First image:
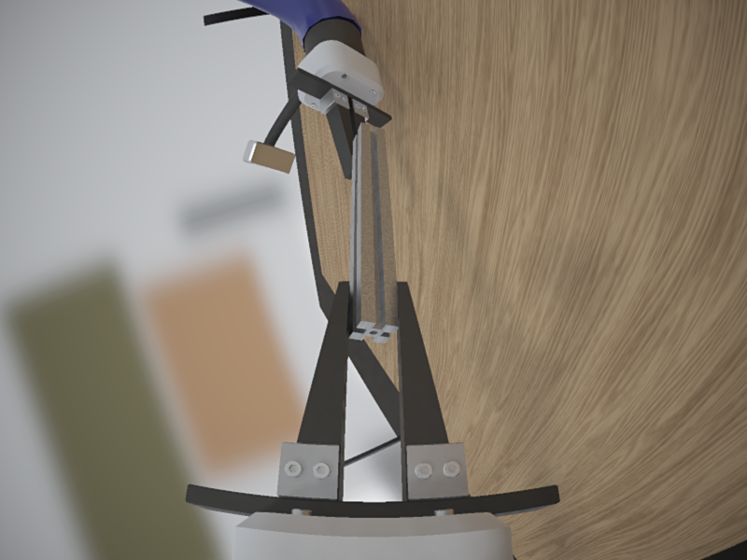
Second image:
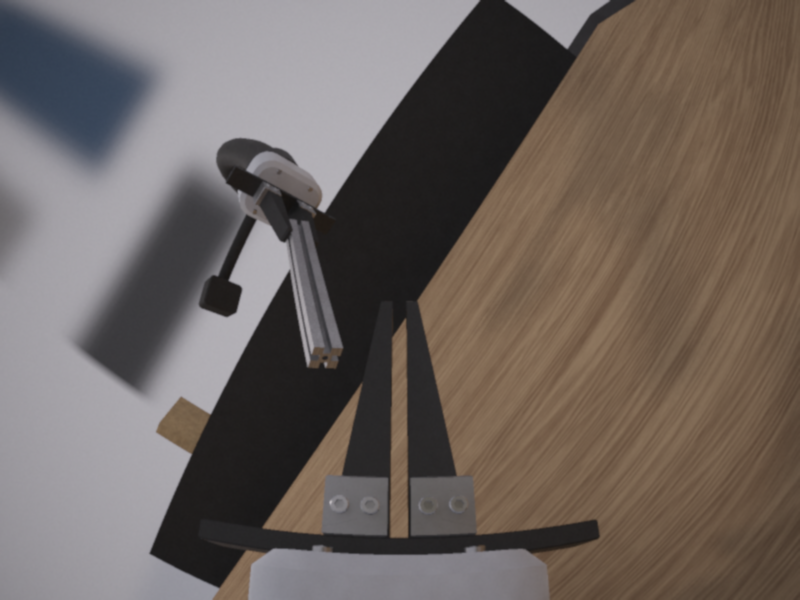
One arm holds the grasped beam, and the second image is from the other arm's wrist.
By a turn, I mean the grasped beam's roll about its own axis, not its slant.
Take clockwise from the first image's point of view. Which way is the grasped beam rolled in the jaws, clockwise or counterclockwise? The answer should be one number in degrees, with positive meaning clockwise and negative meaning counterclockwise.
21

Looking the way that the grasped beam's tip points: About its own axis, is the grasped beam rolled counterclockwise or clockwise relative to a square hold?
clockwise

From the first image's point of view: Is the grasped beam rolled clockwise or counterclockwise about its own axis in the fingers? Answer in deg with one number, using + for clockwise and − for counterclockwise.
21
